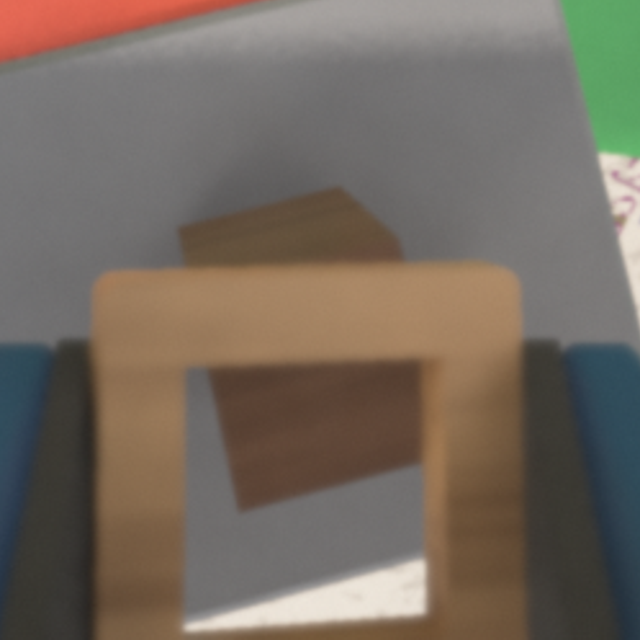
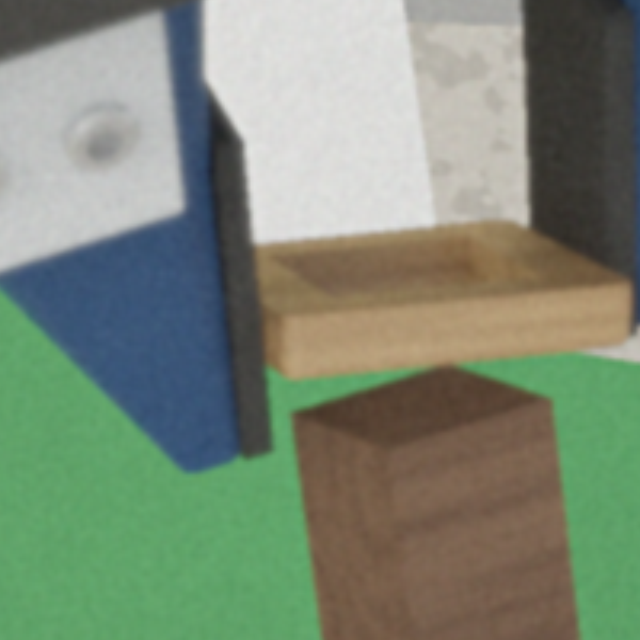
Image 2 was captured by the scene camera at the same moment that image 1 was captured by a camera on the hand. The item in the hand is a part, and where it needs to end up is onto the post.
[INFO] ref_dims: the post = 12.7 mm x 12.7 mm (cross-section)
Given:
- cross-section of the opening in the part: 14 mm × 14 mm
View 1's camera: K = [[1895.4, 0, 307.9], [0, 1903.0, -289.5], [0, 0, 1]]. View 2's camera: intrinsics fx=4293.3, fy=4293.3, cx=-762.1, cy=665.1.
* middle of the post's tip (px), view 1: (320, 373)
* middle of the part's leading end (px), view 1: (299, 485)
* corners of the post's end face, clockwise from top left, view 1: (190, 291), (399, 238), (449, 455), (238, 513)
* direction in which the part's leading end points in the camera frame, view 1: [-0.22, 0.18, 0.96]
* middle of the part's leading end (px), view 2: (401, 326)
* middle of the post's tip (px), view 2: (418, 404)
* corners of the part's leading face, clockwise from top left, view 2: (184, 307), (508, 275), (634, 346), (285, 381)
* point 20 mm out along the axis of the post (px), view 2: (382, 123)
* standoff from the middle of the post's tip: 7.2 mm
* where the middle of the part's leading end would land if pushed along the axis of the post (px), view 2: (414, 427)
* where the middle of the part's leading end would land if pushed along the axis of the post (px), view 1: (288, 453)
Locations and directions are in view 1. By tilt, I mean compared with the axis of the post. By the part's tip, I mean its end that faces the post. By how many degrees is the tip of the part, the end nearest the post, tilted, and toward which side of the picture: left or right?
7° to the left
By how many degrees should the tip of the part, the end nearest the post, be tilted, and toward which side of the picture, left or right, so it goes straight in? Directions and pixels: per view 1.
7° to the right
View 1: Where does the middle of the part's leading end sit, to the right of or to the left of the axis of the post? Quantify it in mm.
1.8 mm left
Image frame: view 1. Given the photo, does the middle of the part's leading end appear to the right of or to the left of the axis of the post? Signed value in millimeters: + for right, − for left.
-1.8
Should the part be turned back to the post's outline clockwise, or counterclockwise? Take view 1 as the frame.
counterclockwise
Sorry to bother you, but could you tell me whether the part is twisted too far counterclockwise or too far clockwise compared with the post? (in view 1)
Clockwise
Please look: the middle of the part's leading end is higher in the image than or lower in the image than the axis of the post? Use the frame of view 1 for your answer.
lower
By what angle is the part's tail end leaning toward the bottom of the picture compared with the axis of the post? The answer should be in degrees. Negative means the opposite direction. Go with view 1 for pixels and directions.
-2
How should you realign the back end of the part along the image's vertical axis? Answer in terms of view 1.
Tilt it down
